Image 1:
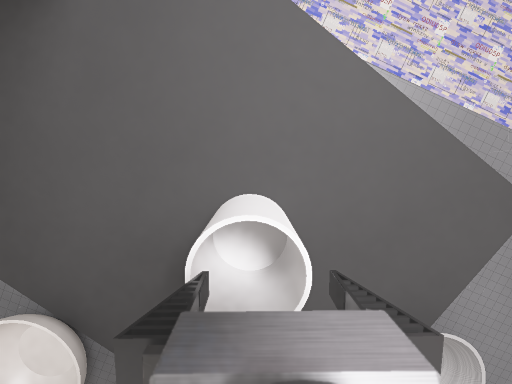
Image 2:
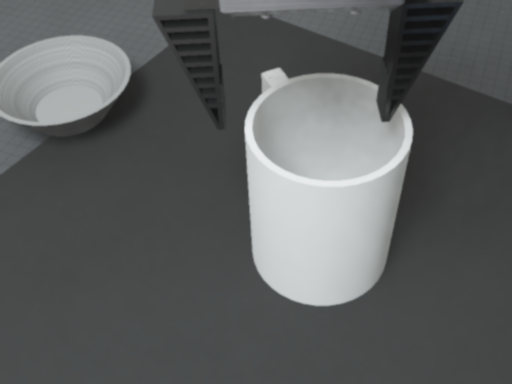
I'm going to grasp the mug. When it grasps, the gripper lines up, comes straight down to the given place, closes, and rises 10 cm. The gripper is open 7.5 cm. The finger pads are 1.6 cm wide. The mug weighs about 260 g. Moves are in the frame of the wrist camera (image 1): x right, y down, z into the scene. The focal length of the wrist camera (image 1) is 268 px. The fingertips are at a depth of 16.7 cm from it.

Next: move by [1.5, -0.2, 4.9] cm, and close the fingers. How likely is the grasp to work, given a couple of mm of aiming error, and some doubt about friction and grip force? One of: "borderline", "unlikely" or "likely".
likely

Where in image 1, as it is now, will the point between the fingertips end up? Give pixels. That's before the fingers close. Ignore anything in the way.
[285, 259]

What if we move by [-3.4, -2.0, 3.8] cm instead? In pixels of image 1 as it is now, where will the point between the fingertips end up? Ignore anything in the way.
[222, 239]

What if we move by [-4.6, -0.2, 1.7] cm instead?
[201, 271]

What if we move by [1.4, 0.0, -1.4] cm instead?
[295, 290]

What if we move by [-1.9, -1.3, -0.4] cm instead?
[238, 263]

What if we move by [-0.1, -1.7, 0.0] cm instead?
[267, 255]

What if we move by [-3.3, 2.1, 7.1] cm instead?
[228, 279]

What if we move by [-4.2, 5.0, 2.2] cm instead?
[208, 343]

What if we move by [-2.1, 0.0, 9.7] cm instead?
[243, 249]
